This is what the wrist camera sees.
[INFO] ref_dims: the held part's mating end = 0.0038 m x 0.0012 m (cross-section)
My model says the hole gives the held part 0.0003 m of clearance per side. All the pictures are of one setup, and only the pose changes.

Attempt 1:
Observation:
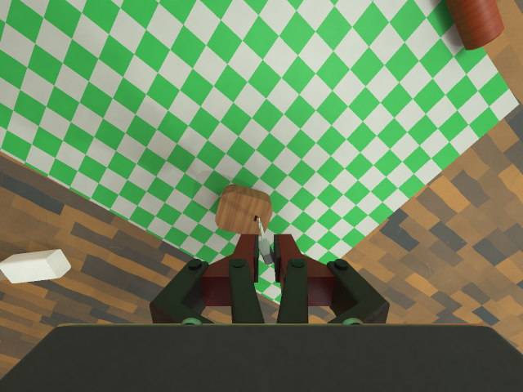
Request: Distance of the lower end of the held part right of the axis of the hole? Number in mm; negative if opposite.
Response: 2.2
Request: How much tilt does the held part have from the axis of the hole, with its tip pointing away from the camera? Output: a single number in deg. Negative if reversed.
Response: 7
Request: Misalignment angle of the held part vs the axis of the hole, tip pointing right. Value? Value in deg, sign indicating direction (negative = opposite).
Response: -4
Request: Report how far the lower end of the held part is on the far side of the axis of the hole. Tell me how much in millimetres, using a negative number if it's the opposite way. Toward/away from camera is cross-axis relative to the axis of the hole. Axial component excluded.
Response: 1.1
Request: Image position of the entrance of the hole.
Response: x=255, y=218
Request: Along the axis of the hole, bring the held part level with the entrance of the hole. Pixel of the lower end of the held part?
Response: x=259, y=220

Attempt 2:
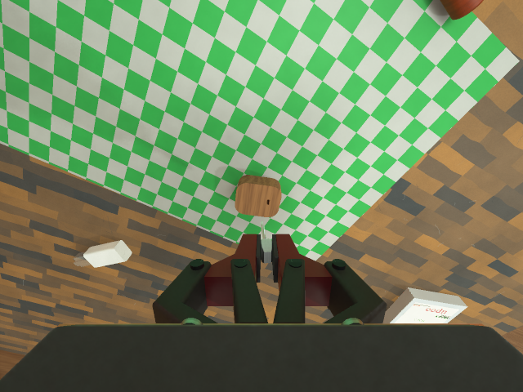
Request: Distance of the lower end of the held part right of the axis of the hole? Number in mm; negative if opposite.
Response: -4.2
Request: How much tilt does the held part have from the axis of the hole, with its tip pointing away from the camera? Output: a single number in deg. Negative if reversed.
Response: 18
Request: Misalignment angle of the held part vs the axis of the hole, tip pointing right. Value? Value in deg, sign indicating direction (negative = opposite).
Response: -4
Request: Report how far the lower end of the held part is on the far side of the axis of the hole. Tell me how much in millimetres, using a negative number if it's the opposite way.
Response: -0.9
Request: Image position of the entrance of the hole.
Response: x=268, y=202
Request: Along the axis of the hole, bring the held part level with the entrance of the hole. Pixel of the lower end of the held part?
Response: x=262, y=201

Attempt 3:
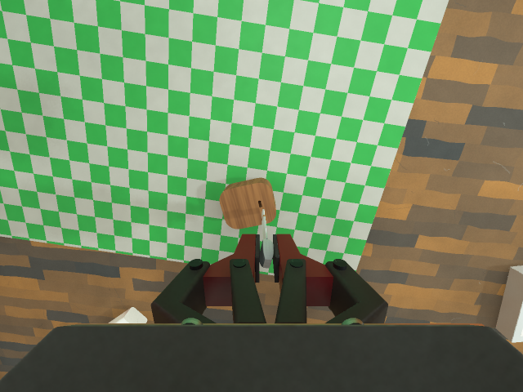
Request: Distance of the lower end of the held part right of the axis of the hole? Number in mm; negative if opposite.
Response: 2.2
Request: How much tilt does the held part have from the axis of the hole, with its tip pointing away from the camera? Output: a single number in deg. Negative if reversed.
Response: -11
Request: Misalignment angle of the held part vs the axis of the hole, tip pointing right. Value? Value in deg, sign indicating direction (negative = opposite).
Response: -5
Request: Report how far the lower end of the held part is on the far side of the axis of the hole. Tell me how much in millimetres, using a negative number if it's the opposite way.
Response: 4.0
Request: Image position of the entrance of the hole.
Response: x=259, y=204
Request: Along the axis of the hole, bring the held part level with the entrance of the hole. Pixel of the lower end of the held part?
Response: x=263, y=210

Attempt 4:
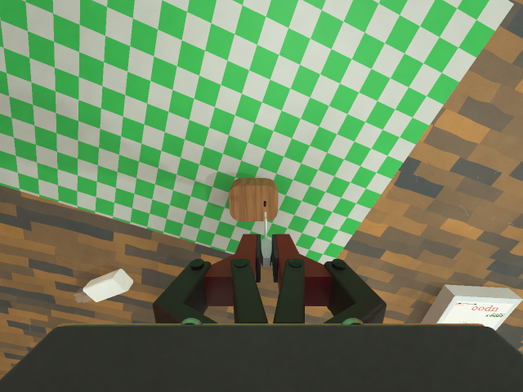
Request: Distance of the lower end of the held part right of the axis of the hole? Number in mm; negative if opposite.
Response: 0.0
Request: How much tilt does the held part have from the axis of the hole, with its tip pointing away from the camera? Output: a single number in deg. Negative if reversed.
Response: 0
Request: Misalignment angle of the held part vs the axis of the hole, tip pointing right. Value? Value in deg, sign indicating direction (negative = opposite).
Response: 0
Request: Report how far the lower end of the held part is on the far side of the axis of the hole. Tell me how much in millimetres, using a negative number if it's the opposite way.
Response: 0.0
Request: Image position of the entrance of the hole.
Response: x=264, y=204
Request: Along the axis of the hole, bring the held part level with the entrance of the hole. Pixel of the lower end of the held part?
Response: x=264, y=204

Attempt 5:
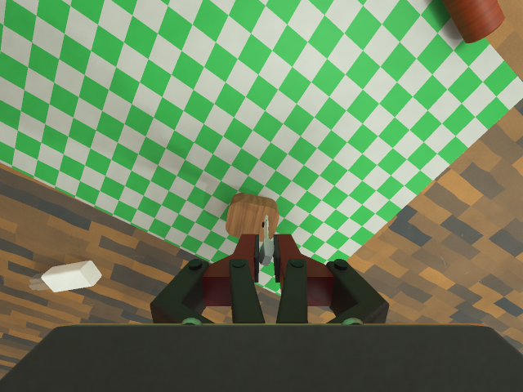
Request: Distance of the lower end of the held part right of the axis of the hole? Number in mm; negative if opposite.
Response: 1.7
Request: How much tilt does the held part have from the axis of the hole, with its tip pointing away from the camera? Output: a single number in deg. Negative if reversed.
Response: 5
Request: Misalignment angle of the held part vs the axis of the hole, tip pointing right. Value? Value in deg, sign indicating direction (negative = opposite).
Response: 1
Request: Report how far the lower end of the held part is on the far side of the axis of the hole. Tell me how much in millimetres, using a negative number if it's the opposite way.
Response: -7.8
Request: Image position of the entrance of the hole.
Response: x=263, y=224
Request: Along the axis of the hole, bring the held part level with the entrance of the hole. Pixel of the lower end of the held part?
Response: x=265, y=214

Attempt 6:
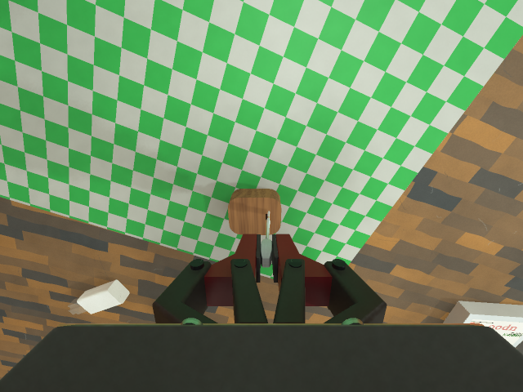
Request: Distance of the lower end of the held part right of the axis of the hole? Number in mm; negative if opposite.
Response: 1.3
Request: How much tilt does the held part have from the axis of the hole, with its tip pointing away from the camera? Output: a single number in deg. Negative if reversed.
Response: -1
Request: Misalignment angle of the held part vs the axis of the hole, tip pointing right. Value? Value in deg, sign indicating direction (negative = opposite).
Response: 3
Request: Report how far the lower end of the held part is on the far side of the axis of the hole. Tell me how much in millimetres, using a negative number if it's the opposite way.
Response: -3.1
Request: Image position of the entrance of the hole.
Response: x=266, y=217
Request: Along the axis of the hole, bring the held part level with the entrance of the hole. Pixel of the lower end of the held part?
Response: x=268, y=212
